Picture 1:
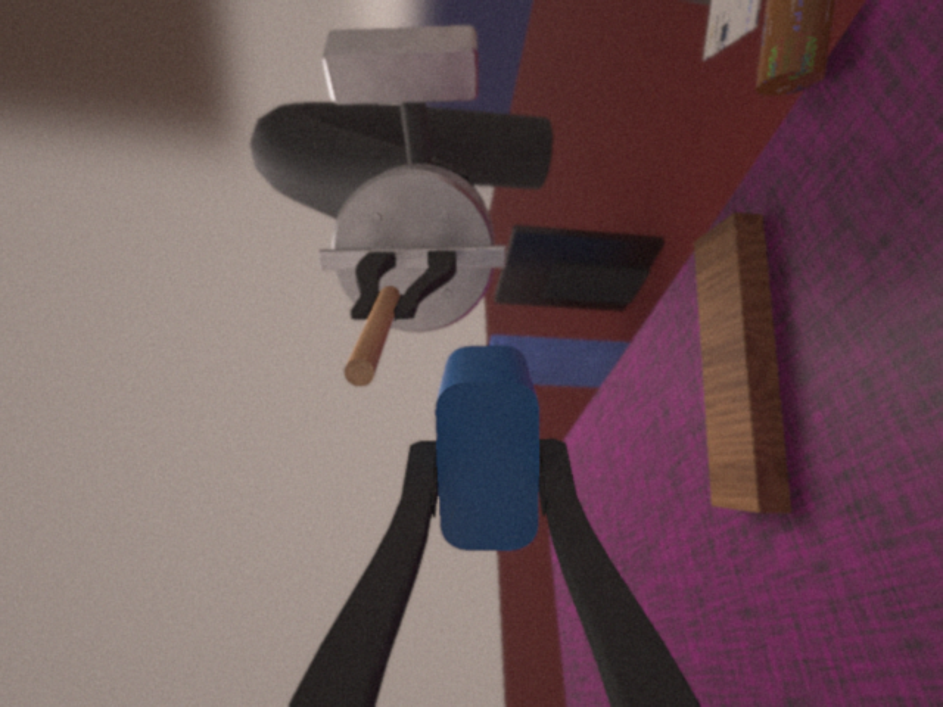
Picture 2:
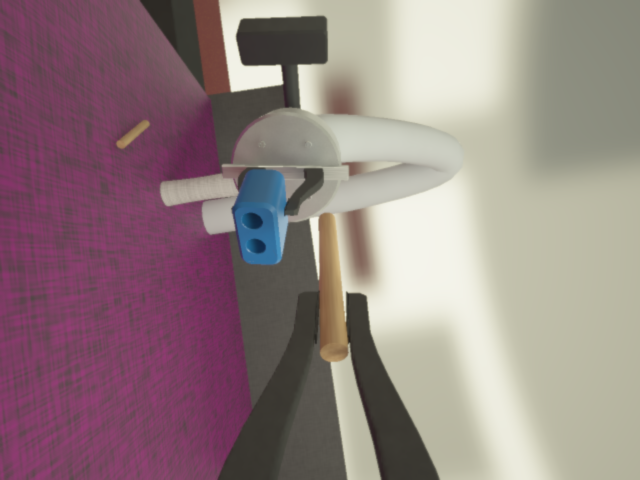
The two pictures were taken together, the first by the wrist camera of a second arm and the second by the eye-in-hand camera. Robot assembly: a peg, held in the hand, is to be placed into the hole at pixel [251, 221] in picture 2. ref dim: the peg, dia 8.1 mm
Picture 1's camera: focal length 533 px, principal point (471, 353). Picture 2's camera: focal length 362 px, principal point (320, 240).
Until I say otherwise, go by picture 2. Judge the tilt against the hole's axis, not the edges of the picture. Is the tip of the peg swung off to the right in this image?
No.
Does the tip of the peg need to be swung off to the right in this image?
Yes.
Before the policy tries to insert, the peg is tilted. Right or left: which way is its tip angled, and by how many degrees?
Left, 2 degrees
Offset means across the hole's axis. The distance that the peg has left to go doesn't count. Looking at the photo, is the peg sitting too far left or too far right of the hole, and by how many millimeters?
Too far right, 33.8 mm
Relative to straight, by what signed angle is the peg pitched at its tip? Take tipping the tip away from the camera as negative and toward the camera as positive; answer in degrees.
-7°
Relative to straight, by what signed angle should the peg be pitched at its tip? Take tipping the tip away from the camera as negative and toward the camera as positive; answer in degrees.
+7°
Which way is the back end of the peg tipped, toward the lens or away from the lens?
Toward the lens
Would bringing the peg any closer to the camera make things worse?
Yes
